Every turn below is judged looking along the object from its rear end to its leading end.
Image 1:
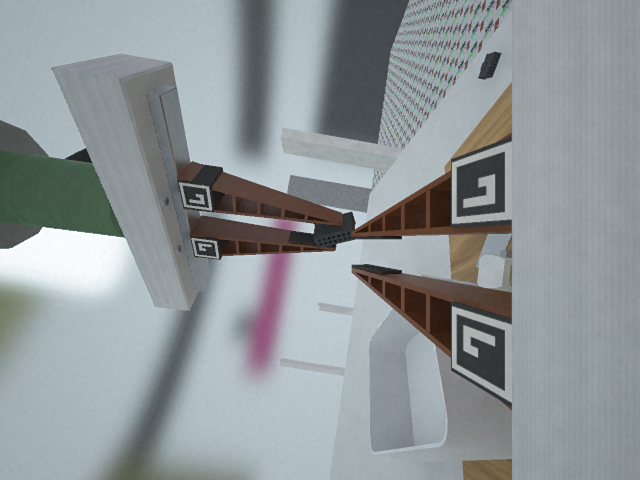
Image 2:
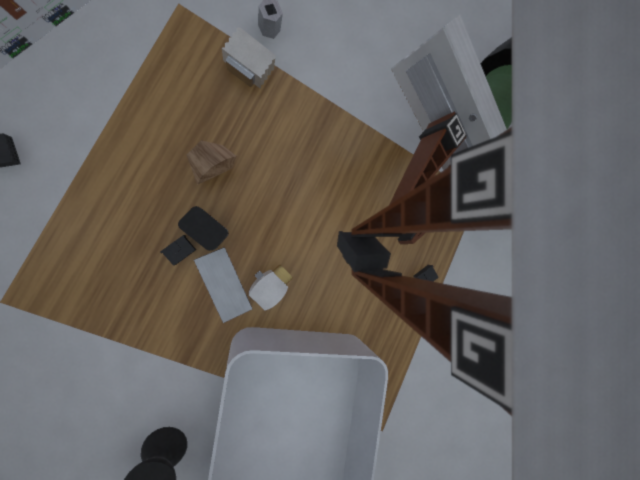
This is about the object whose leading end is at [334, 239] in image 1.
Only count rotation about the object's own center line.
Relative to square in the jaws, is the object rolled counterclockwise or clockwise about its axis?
Clockwise

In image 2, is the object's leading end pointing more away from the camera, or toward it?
Away

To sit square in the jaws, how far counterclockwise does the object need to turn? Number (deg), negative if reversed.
27.6
